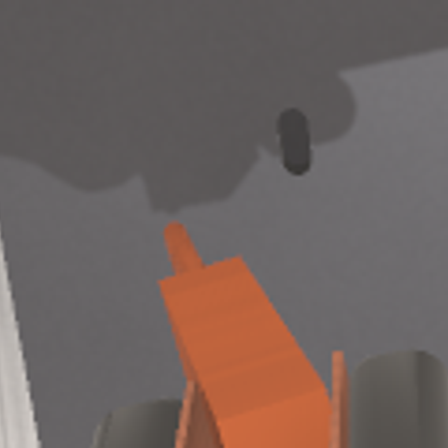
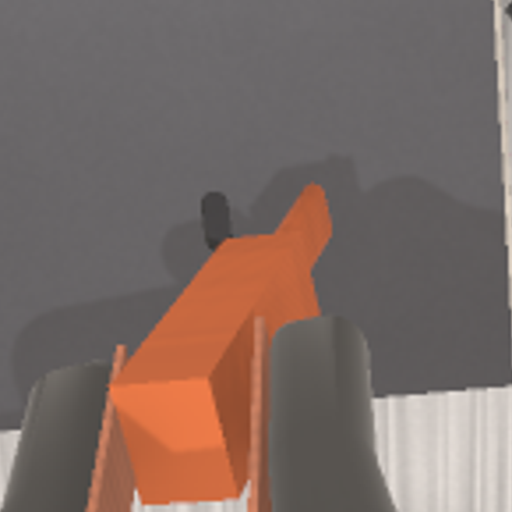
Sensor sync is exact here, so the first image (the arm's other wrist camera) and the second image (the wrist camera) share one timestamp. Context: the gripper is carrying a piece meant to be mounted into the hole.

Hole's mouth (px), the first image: (294, 142)
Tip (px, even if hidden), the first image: (178, 249)
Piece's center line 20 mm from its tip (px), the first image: (227, 345)
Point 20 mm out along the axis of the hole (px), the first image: (286, 231)
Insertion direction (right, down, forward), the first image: [0.01, -0.42, 0.91]
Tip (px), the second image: (319, 209)
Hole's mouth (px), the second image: (216, 221)
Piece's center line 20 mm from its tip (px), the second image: (254, 313)
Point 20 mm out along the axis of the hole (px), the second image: (208, 316)
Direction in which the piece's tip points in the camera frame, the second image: [0.26, -0.43, 0.86]
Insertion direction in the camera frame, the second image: [0.01, -0.42, 0.91]
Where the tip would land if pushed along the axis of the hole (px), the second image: (317, 165)
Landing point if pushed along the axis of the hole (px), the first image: (188, 202)
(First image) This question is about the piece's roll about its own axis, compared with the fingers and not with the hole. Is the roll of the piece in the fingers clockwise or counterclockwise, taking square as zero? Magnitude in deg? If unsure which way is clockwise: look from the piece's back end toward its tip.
0°
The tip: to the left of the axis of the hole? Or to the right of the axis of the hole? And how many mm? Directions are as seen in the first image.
7.8 mm left
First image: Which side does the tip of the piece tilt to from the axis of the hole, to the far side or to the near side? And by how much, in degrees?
4° to the far side
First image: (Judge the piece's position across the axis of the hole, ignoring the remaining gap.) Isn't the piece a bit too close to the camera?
No
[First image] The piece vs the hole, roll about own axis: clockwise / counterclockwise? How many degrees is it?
7° counterclockwise
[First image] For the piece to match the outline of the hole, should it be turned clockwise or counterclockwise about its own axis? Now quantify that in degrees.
7° clockwise
